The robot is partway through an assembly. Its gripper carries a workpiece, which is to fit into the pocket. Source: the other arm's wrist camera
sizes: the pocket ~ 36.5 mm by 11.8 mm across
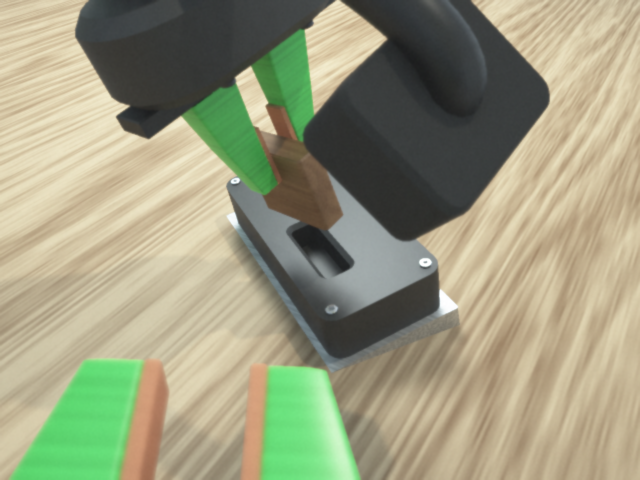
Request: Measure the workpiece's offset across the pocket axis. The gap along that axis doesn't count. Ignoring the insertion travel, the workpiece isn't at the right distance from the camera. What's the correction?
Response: Move it farther from the camera.

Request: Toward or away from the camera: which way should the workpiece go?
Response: Away from the camera

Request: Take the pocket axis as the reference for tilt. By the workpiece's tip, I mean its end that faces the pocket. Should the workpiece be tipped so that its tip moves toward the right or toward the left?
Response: Its tip should move toward the left.

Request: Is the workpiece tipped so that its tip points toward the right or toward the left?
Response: Its tip points toward the right.

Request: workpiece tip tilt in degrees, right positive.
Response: 8

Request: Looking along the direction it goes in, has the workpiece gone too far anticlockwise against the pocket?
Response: Yes

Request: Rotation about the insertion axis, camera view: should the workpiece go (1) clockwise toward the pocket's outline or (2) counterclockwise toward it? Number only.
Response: 1

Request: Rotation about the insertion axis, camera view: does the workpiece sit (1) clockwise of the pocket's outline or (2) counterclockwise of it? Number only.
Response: 2

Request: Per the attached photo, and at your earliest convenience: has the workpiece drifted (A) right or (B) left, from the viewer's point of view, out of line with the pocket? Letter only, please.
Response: B

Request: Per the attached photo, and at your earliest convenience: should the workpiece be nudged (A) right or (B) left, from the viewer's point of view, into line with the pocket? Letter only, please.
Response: A

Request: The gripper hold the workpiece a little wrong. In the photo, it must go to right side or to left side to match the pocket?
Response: Right side
